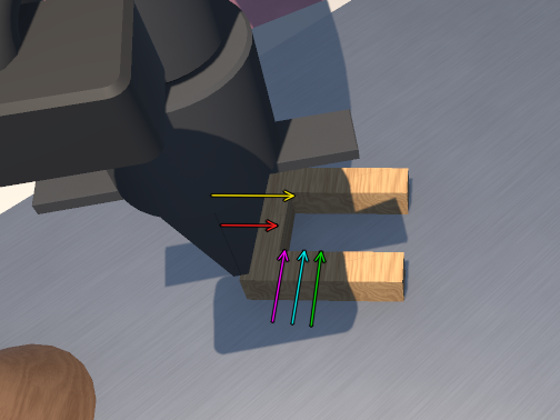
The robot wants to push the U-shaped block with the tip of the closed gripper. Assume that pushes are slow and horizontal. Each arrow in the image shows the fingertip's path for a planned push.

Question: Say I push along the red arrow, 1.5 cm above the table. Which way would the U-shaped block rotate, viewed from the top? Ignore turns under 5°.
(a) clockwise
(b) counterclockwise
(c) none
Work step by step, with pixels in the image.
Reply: The push goes from [221, 225] to [276, 225].
In the image, it goes mostly right.
The center of mass is at [319, 231]. Projected to the push's height, it's at [317, 225].
The push's line passes through the center of mass.
Pushing right, through the center of mass, slides it with almost no turn.
Answer: c
